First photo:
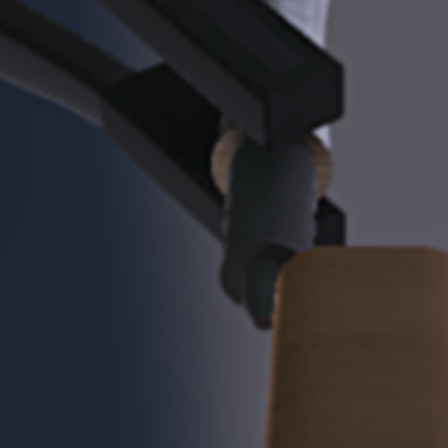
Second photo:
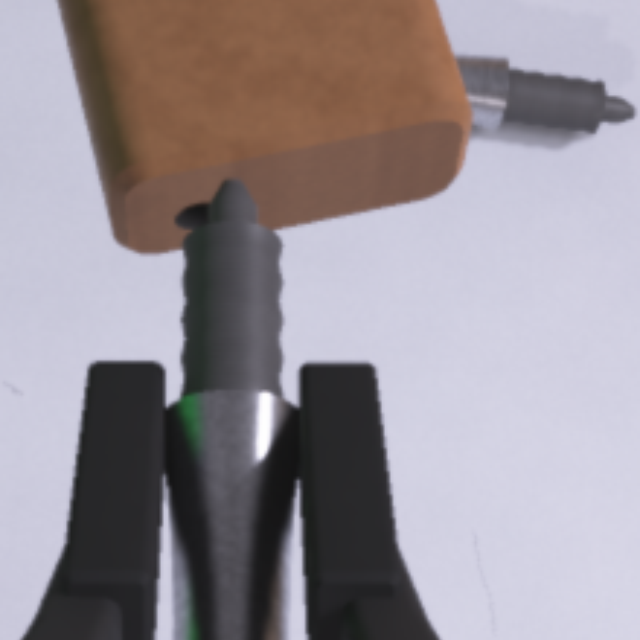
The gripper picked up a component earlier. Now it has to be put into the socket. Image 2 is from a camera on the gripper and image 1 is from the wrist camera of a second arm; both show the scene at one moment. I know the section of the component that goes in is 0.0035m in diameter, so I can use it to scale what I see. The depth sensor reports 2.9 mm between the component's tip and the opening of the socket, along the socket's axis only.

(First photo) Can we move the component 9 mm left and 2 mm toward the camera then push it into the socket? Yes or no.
No. That move goes the wrong way. Tilt the component's rear end 13 deg away from the camera, pivoting on its leading end. Shift the component 9 mm right and 2 mm toward the camera. Then slide it straight in.
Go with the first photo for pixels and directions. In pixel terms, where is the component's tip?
[263, 323]
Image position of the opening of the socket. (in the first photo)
[389, 322]
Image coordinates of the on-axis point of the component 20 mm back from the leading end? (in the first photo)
[273, 151]
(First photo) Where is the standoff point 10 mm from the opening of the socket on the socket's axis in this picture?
[388, 256]
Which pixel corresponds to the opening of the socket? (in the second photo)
[200, 215]
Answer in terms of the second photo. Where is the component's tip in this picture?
[232, 183]
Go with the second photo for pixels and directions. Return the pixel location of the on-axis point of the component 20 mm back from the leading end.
[231, 446]
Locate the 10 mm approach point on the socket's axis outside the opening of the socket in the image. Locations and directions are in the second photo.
[230, 333]
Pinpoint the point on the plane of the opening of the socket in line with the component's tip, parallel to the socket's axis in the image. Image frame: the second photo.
[223, 148]
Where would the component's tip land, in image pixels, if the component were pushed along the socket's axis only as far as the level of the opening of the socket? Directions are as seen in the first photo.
[262, 343]
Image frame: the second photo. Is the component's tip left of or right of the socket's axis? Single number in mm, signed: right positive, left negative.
3
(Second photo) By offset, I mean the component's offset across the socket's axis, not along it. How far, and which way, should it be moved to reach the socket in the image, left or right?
3 mm left
